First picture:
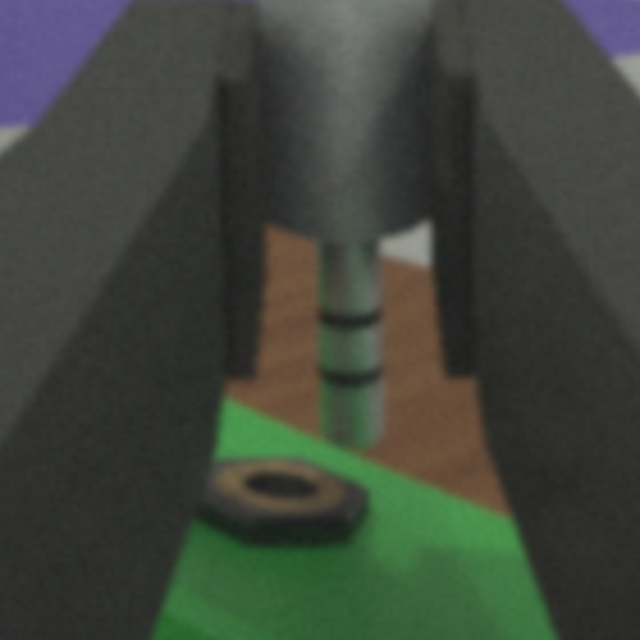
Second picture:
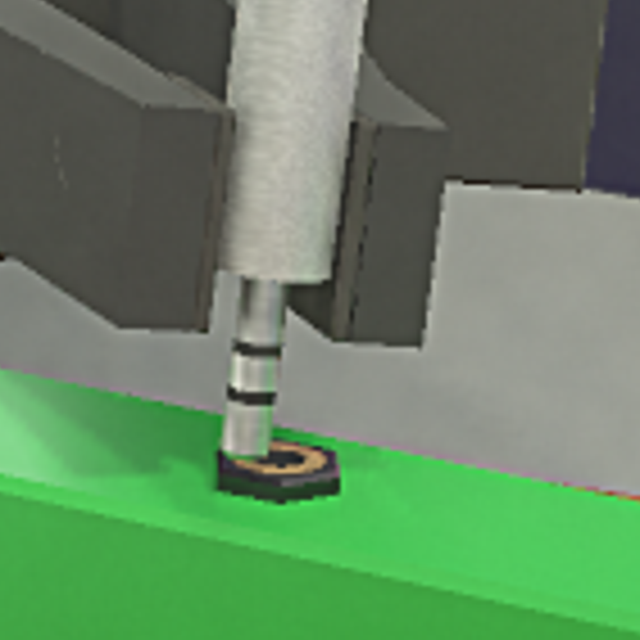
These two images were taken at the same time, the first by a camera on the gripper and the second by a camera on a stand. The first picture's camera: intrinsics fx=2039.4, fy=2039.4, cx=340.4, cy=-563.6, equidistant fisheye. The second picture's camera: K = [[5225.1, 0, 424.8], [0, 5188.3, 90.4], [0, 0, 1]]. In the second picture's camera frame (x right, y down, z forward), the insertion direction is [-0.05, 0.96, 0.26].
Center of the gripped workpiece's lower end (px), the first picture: (352, 441)
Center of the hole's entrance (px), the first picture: (280, 486)
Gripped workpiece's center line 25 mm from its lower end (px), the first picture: (345, 18)
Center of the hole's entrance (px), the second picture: (278, 458)
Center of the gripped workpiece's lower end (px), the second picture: (243, 456)
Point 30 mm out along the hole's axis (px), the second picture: (295, 64)
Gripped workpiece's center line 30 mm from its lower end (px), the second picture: (296, 50)
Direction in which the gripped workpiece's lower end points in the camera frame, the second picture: [-0.13, 0.98, 0.14]
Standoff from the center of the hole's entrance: 2 mm
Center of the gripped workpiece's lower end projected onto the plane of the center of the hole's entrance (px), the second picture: (242, 478)
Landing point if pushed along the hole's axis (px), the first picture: (349, 467)

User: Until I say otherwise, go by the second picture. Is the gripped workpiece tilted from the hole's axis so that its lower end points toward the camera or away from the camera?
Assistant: Toward

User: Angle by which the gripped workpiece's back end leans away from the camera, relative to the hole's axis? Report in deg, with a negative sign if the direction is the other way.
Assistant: 6.8

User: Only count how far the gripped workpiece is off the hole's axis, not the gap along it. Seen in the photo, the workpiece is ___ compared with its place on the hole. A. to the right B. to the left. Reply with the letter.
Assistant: B

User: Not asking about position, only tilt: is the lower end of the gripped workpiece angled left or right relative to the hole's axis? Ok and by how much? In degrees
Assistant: Left, 4.9°

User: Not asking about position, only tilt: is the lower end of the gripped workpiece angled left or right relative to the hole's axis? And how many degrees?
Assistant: Left, 4.9°

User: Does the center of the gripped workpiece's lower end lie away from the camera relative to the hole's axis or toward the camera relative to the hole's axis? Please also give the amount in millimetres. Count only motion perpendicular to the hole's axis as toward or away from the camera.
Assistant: Toward, 5 mm
